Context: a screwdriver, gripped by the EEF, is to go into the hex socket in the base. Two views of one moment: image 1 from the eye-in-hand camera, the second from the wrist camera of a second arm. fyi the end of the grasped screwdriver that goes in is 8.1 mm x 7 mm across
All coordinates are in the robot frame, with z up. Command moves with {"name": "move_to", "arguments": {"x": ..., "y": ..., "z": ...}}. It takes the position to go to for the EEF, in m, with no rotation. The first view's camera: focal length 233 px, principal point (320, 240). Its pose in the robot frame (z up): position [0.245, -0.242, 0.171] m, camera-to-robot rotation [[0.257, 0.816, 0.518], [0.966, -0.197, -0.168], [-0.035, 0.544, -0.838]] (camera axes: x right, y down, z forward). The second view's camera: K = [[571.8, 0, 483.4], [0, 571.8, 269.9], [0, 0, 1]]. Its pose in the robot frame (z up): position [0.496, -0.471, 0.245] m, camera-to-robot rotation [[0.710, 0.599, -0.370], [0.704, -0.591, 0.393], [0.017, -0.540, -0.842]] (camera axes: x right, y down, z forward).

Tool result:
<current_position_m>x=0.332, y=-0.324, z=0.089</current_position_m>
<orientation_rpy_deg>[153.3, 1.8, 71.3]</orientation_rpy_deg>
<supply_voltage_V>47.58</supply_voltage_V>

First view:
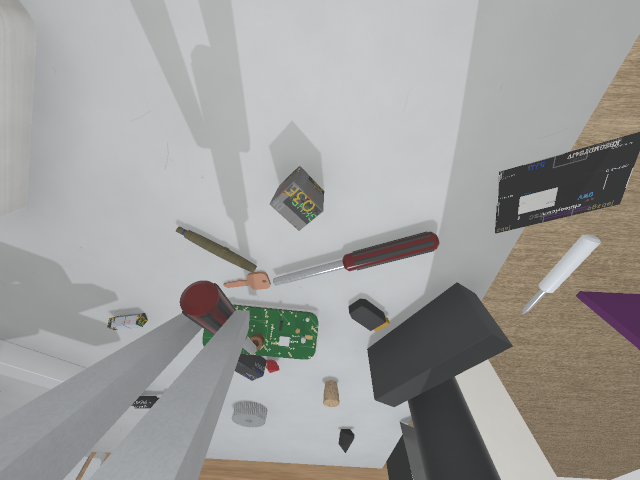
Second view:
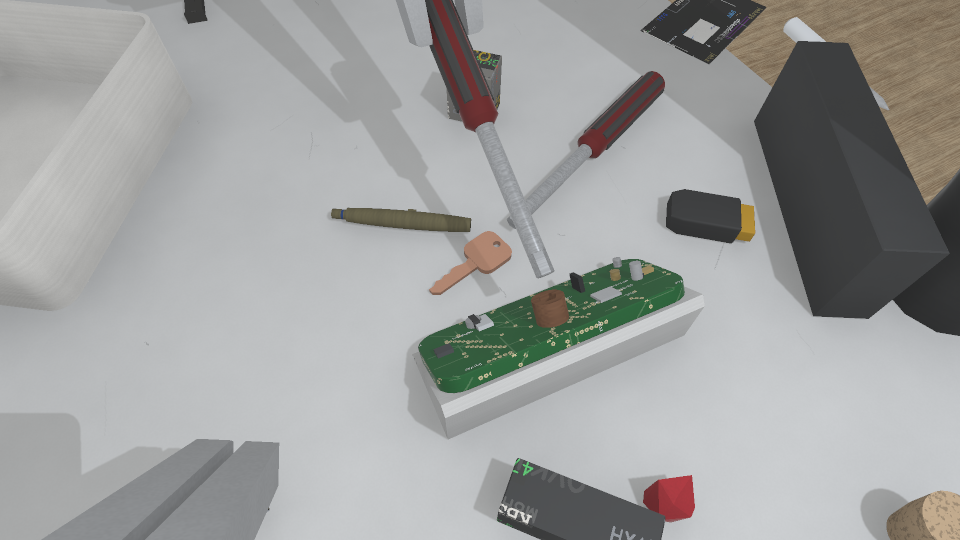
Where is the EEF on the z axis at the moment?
0.089
